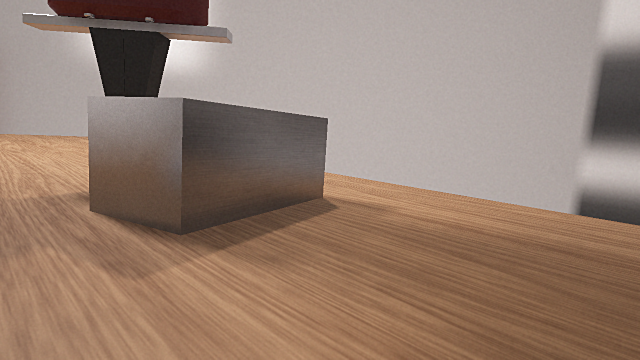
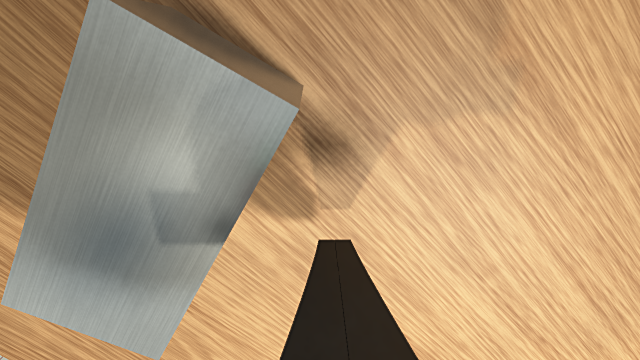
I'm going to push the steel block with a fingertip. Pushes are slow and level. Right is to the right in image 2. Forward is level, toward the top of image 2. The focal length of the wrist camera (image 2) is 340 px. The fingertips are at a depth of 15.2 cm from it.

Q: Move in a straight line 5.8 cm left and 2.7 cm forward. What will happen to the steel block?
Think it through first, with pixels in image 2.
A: The push goes from (334, 251) to (193, 197).
In image 2, it goes mostly left.
The center of mass is at (164, 185).
The push's line passes through the center of mass.
Pushing left, through the center of mass, slides it with almost no turn.
Answer: It slides along with almost no turn.

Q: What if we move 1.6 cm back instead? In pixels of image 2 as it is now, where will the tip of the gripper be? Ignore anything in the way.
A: (333, 279)

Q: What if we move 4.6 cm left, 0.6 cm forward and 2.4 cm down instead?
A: (239, 214)

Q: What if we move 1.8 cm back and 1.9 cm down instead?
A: (331, 258)

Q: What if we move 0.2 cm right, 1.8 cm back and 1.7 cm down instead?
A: (335, 261)

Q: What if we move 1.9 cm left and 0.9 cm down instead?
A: (292, 239)
